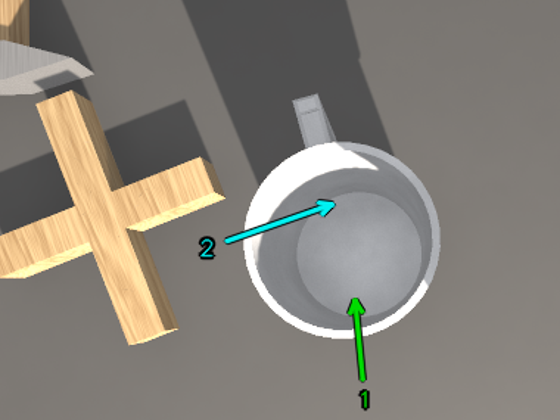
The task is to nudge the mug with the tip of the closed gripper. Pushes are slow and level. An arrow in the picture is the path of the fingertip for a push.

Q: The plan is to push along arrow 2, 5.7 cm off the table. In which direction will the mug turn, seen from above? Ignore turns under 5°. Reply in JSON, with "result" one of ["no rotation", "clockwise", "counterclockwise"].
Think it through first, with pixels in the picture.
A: The push goes from (227, 241) to (331, 204).
In the picture, it goes mostly right.
The center of mass is at (350, 239).
The push's line passes above the center of mass.
Pushing right, above the center of mass, turns it clockwise.
Answer: {"result": "clockwise"}
